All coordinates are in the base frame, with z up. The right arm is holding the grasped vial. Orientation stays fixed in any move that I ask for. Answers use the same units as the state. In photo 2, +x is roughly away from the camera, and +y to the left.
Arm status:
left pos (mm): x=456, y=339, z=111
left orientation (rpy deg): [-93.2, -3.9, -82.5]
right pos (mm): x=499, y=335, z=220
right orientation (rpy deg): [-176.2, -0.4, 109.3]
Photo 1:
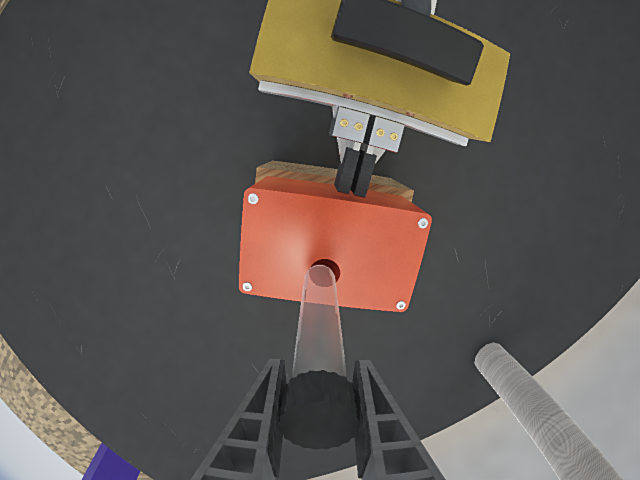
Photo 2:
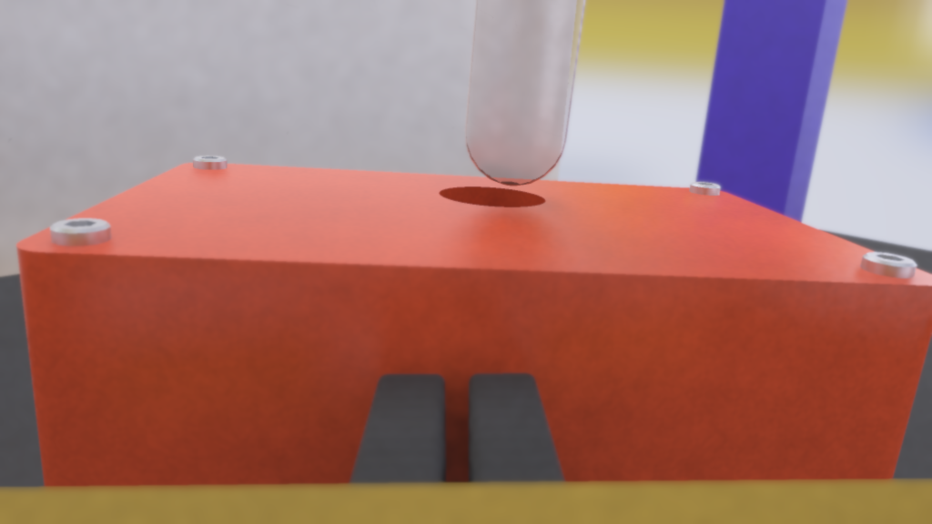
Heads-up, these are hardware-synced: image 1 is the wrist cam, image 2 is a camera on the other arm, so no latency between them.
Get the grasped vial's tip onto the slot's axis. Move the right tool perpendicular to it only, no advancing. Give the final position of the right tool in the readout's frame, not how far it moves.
x=498, y=338, z=220
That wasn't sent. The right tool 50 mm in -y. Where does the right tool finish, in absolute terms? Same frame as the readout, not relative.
x=499, y=285, z=220
